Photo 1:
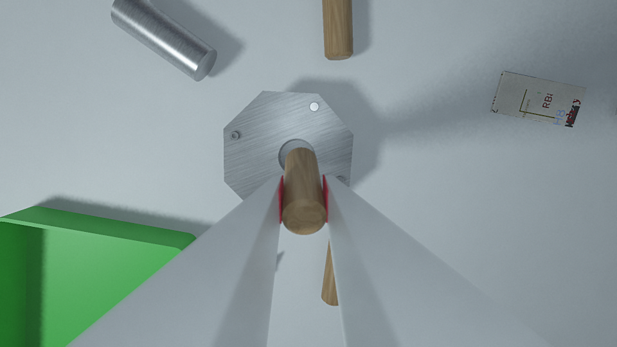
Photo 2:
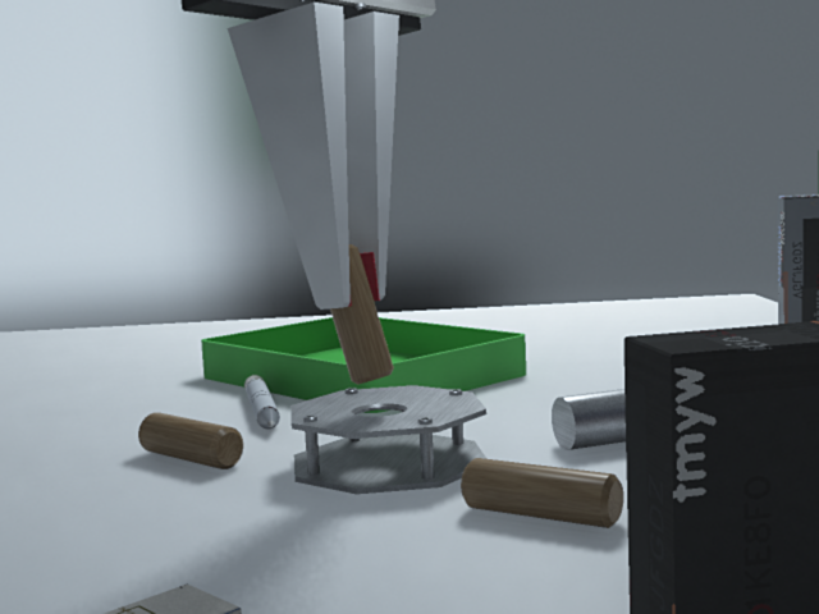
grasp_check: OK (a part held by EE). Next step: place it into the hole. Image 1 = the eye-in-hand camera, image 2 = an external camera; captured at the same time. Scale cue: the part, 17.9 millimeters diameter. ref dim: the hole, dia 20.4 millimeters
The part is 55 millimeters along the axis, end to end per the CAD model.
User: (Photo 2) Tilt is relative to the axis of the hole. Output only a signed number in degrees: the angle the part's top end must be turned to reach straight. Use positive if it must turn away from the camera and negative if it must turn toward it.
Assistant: -10
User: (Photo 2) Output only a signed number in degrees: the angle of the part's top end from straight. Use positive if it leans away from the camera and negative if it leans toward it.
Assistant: 10
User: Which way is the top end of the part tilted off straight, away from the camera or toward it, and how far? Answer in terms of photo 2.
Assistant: Away from the camera, 10 degrees
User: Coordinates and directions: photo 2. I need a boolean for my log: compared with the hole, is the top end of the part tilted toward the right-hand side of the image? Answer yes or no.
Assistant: no
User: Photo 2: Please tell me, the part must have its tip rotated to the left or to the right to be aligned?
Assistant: To the left.
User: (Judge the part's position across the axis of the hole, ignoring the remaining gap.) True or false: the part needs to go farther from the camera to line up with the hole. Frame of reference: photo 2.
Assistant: True
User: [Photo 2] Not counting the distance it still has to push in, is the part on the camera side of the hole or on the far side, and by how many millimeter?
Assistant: On the camera side, 2.0 mm.
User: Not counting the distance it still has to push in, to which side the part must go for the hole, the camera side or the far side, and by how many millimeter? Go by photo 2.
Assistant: To the far side, 2.0 mm.
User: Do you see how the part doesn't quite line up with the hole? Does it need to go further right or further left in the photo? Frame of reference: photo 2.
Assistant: It needs to go further right.
